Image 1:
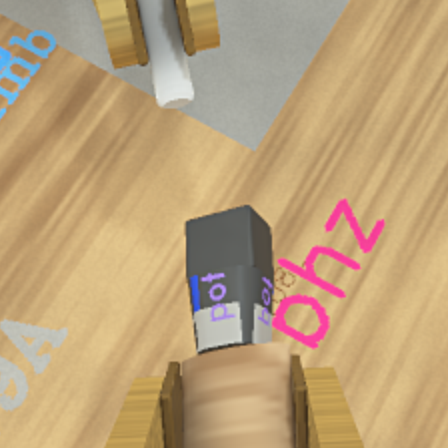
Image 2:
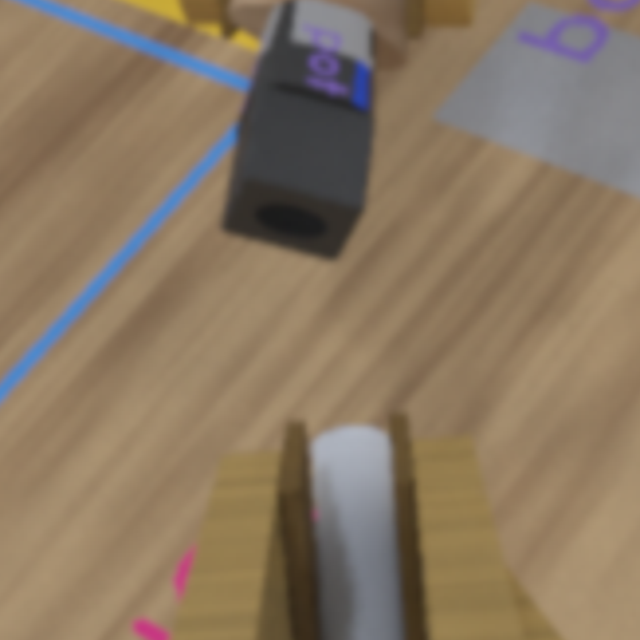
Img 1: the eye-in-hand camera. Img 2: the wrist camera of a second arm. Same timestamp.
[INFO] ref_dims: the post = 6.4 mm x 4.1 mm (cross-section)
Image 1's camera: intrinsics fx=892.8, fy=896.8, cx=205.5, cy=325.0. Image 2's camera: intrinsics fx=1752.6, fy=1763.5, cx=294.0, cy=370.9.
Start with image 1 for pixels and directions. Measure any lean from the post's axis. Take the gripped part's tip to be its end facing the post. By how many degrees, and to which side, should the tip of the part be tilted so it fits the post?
9° to the left

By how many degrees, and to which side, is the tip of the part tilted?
9° to the right

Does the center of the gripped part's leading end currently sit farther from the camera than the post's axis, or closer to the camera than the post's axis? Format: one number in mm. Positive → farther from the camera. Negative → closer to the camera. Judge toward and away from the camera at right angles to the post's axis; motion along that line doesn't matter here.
1.2

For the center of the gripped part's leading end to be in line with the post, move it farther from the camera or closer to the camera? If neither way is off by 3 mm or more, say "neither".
neither

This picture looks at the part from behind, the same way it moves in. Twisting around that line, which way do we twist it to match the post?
Clockwise.

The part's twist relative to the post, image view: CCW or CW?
CCW

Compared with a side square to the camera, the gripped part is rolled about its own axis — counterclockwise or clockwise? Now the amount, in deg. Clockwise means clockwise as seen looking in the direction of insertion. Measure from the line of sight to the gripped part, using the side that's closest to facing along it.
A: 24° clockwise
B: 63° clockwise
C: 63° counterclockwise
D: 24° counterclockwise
D

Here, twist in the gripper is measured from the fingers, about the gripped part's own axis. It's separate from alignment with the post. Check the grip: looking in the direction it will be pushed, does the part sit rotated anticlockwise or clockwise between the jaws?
It sits rotated anticlockwise between the jaws.

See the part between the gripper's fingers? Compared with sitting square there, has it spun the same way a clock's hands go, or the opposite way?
It has spun the opposite way to a clock's hands, by 22°.
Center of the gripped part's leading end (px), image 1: (228, 223)
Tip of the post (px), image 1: (176, 103)
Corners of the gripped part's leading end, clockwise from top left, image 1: (183, 220), (249, 202), (272, 227), (209, 242)
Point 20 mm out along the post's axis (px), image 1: (197, 205)
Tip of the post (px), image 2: (350, 434)
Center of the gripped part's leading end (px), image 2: (291, 221)
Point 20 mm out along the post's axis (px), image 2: (339, 242)
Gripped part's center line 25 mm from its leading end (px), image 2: (321, 19)
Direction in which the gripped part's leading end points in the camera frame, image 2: [-0.12, 0.84, -0.53]
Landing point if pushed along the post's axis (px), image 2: (300, 445)
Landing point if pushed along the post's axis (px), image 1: (201, 102)
